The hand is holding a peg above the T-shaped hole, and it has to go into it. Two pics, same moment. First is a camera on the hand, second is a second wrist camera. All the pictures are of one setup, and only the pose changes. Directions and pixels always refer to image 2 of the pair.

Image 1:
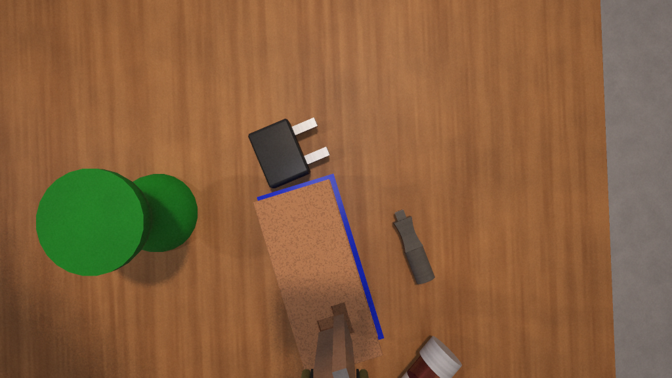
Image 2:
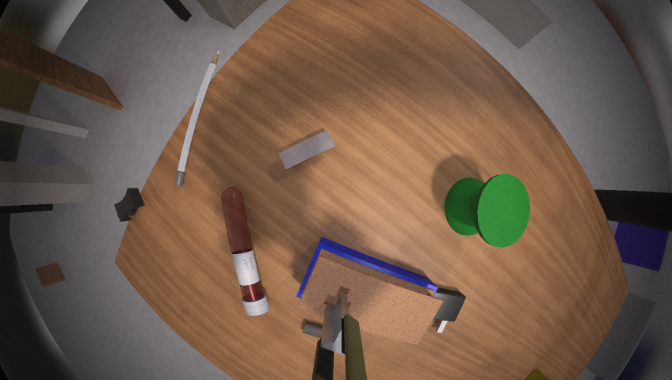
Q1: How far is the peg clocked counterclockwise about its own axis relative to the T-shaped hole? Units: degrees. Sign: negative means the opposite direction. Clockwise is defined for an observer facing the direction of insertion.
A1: 0
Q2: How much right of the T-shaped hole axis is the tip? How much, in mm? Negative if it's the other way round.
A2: -0.4
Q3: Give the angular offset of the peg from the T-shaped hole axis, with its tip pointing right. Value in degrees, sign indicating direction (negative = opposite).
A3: 0
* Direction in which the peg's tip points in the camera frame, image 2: [0.00, 0.00, 1.00]

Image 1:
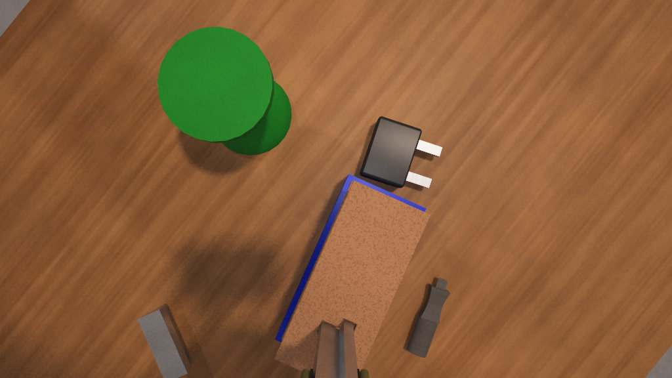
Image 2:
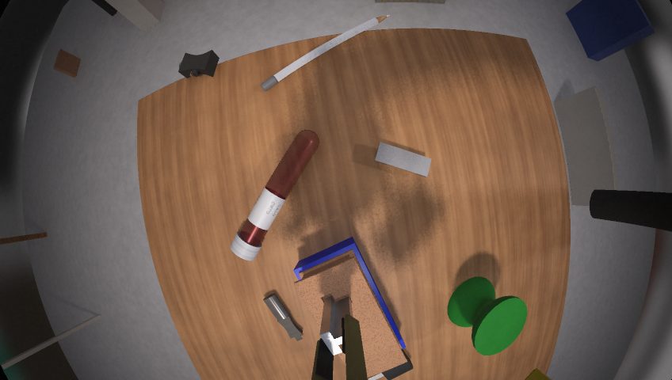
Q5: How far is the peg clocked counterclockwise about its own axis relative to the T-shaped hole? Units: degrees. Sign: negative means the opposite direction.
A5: 0
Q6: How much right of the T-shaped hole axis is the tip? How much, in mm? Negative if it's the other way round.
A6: 0.9
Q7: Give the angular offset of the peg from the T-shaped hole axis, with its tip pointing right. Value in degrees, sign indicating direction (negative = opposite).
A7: 0
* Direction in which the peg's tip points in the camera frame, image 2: [-0.01, 0.00, 1.00]

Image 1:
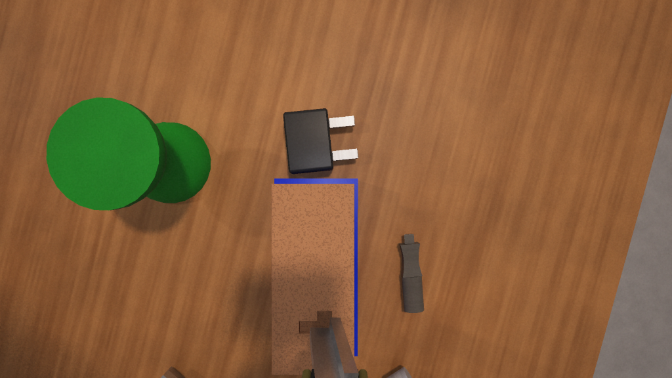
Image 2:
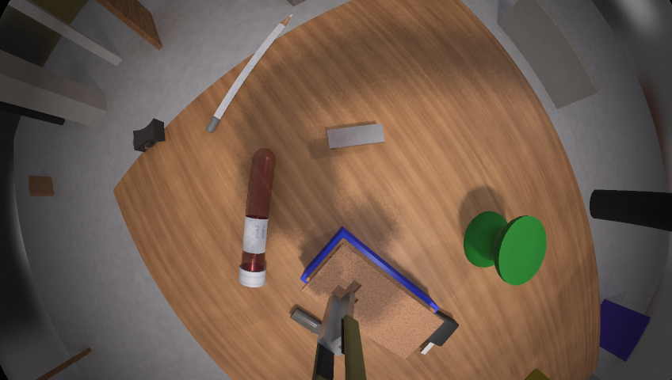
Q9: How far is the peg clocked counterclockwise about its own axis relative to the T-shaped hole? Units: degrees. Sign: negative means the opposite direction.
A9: -5
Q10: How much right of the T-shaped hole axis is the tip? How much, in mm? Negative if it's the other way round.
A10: -3.5
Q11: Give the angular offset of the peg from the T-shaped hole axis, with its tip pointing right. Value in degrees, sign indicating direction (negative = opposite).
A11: 5
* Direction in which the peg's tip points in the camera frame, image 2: [0.10, -0.11, 0.99]

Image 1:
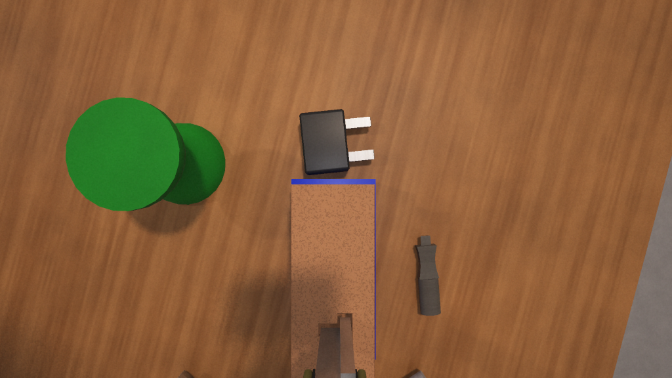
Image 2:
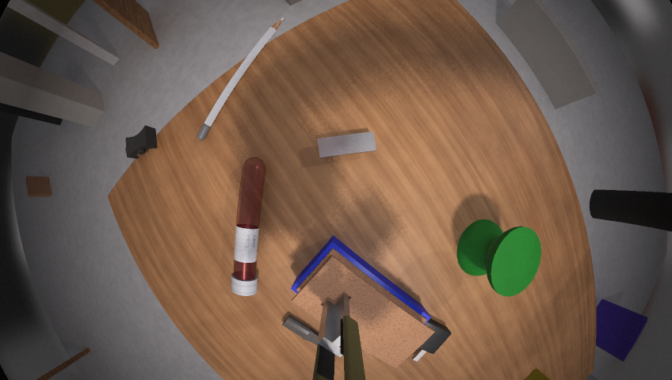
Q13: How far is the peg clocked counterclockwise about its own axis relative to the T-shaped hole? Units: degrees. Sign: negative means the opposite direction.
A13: 0
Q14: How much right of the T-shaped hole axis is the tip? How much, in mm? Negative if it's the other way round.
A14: 0.0
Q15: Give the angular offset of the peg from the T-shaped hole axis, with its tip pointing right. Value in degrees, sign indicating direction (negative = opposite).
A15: 0
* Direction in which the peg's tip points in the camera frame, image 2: [0.00, 0.00, 1.00]
